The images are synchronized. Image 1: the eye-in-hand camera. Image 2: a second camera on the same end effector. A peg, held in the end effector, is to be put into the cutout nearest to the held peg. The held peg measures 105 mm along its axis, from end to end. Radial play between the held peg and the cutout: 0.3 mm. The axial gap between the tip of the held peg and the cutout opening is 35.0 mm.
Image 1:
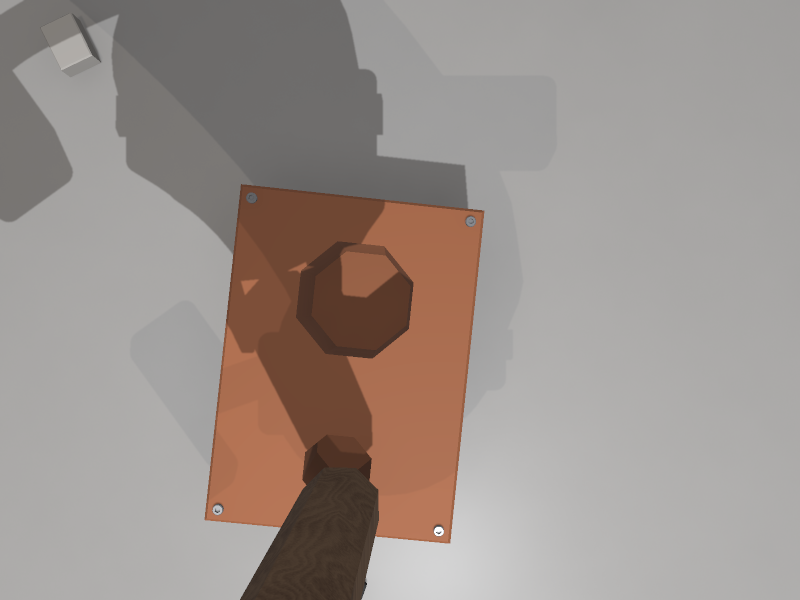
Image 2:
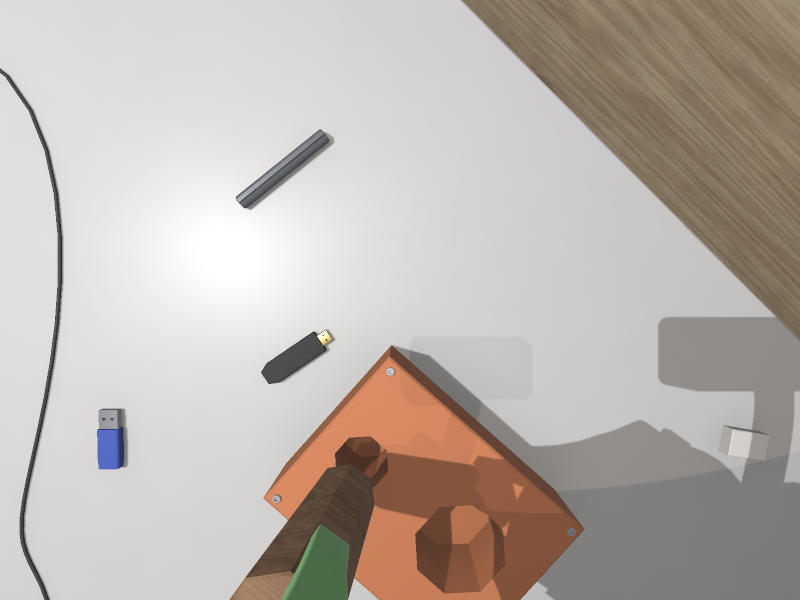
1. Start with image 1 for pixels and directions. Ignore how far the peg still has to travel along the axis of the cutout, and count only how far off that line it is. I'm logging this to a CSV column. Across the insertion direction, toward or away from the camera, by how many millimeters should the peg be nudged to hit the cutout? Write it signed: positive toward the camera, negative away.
1.3

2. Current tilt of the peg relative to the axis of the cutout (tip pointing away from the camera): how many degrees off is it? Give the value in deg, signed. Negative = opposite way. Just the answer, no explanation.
-6.8

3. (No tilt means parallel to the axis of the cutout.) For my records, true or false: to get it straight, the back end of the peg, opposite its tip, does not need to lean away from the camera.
True

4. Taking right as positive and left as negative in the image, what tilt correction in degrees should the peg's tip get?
-2.7°
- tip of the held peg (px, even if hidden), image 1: [341, 503]
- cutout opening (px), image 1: [337, 469]
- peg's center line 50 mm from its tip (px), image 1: [310, 581]
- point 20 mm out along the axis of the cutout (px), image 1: [332, 483]
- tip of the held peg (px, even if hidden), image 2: [343, 495]
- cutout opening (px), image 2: [361, 462]
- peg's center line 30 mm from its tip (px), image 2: [332, 519]
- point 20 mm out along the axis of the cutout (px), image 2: [358, 477]
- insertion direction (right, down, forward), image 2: [0.00, -0.03, 1.00]
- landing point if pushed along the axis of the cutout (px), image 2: [352, 466]
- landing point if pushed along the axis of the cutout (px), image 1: [348, 476]

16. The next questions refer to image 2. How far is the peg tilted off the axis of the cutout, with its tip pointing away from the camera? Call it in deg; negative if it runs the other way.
6.3

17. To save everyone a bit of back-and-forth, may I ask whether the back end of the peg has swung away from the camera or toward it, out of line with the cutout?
Toward
